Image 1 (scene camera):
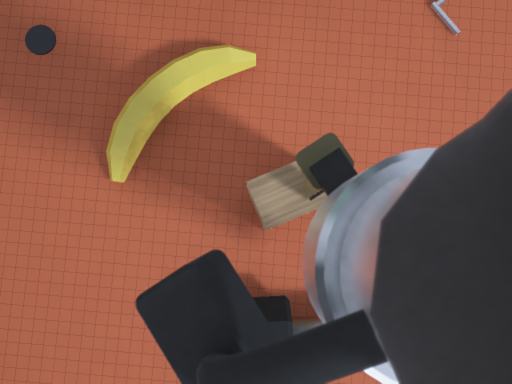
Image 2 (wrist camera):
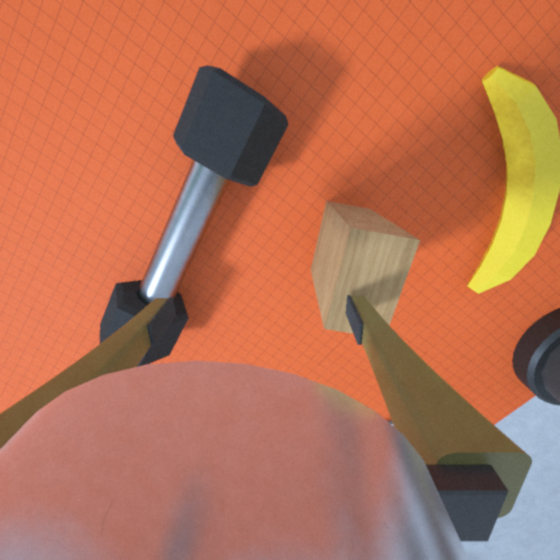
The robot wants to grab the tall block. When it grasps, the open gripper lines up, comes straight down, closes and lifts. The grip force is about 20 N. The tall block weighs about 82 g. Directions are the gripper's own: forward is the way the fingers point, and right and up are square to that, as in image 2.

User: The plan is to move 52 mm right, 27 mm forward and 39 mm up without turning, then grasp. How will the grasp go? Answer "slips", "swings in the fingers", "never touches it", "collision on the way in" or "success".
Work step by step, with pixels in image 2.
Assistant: Open fingertips: (281, 212) and (444, 209)
Their height above the table: 59 mm
Way in: clear.
The fingers overlap it by 25 mm from their tips.
They meet a corner or a slope.
That's too steep for friction to hold.
Answer: slips
